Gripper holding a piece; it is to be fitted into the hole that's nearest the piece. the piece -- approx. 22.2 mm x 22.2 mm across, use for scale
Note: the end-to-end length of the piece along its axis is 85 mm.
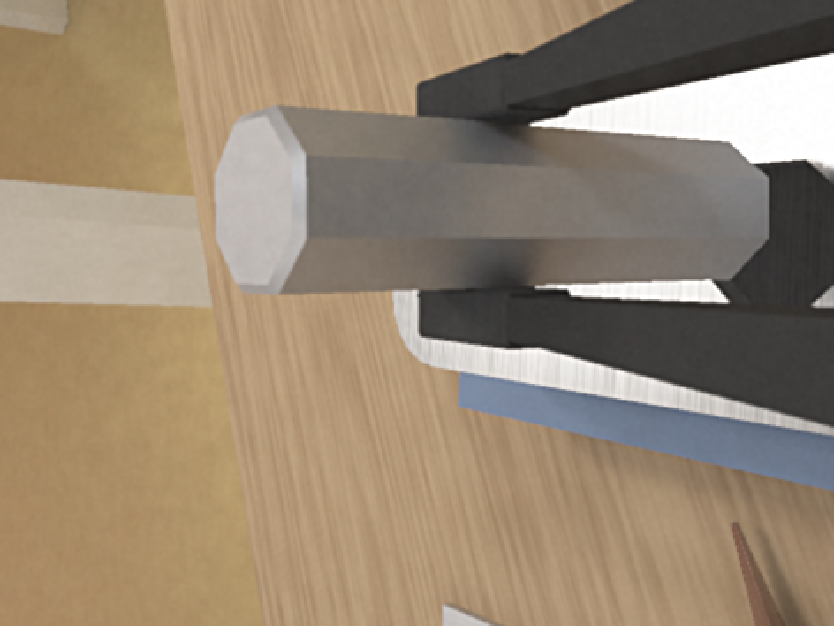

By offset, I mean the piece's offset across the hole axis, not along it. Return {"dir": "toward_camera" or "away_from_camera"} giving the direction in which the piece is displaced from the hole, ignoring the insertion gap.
{"dir": "away_from_camera"}
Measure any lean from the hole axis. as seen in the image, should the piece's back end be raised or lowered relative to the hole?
it should be raised.
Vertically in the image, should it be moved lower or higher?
Lower
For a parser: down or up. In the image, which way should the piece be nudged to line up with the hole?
down
